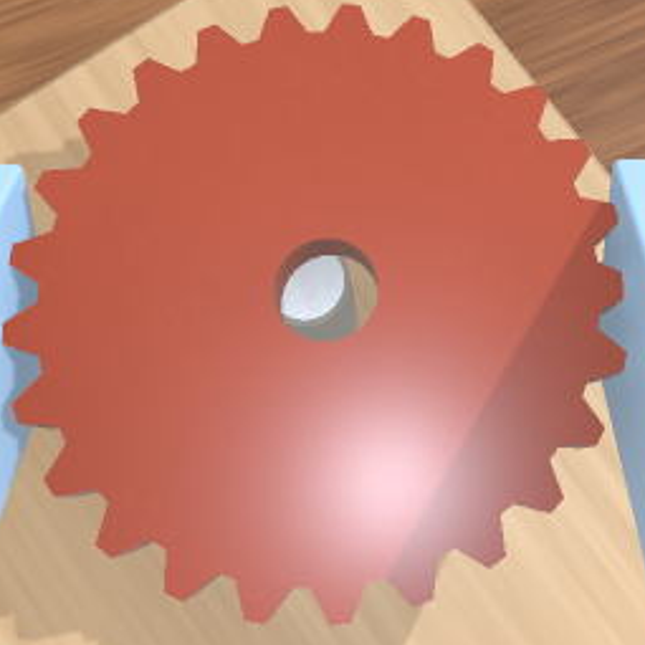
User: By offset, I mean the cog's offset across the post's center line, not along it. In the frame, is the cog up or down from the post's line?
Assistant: It's down from the line in the frame.
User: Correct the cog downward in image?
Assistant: No
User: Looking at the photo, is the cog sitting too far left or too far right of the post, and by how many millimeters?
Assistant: Too far right, 3 mm
